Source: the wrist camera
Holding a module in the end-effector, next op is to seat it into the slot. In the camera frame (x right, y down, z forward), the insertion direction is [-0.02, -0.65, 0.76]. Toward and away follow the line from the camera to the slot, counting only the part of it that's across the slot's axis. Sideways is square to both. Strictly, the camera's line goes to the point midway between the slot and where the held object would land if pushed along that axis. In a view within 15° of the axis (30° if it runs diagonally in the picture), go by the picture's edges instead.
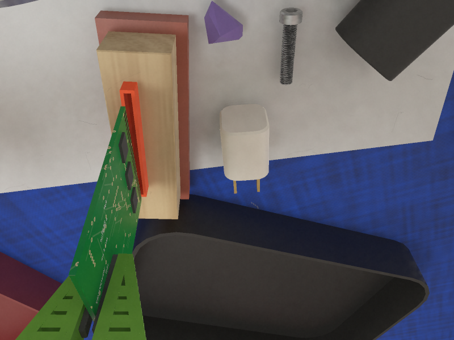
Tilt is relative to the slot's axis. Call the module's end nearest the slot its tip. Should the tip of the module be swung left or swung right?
It should be swung right.

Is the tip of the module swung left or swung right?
It's swung left.

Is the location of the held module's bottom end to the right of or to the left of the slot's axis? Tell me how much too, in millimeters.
Right, 0.2 mm

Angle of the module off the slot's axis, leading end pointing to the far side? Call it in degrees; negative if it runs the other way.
-4.7

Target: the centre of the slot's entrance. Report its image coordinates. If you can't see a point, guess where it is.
(134, 149)

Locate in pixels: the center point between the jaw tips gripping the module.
(111, 257)

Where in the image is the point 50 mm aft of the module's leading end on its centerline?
(107, 268)

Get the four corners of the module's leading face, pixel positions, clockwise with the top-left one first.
(121, 107), (125, 107), (141, 198), (138, 198)

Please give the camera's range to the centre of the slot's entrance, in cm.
15.4 cm

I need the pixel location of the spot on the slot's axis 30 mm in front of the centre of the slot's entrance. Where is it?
(120, 200)

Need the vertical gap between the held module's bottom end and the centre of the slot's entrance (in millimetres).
5.7 mm

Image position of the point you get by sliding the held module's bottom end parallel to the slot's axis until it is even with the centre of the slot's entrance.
(135, 149)

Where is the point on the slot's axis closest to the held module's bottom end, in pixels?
(132, 158)
